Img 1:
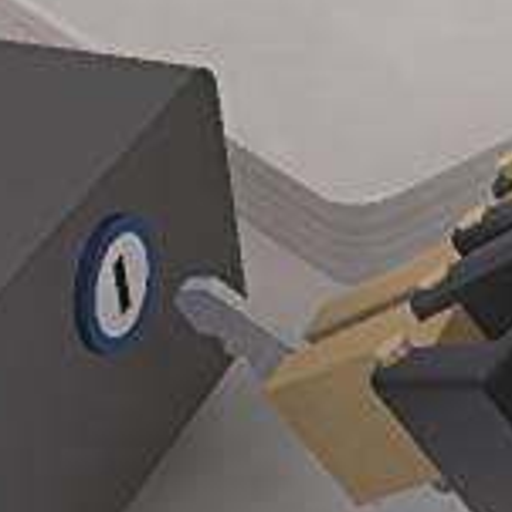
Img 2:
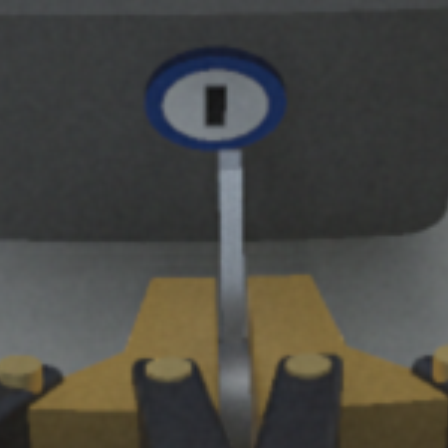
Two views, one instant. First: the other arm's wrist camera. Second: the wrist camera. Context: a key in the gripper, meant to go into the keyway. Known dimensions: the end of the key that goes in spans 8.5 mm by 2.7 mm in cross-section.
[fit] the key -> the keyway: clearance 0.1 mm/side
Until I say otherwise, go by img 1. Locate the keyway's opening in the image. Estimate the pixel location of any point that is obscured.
(121, 285)

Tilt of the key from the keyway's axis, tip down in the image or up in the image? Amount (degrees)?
25° up

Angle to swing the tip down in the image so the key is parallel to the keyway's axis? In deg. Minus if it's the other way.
25

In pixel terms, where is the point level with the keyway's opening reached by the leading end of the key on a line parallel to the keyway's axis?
(128, 280)

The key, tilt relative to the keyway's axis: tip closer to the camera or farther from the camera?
Closer

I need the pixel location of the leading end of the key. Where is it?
(180, 289)

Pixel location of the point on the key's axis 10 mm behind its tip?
(241, 331)

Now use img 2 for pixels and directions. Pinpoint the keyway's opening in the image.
(215, 106)

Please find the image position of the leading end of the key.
(229, 151)

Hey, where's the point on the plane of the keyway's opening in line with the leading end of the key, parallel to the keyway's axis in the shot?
(228, 108)

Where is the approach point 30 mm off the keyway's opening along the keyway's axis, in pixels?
(219, 287)

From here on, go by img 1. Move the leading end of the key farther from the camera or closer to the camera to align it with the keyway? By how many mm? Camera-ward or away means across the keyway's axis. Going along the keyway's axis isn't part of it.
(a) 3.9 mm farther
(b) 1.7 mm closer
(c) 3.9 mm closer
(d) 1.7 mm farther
b

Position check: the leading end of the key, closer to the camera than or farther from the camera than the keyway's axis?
Farther

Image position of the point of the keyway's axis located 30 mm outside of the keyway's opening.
(324, 319)

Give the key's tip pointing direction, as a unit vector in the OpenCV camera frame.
[-0.82, -0.57, -0.07]

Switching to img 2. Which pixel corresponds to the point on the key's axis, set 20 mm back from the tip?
(231, 299)
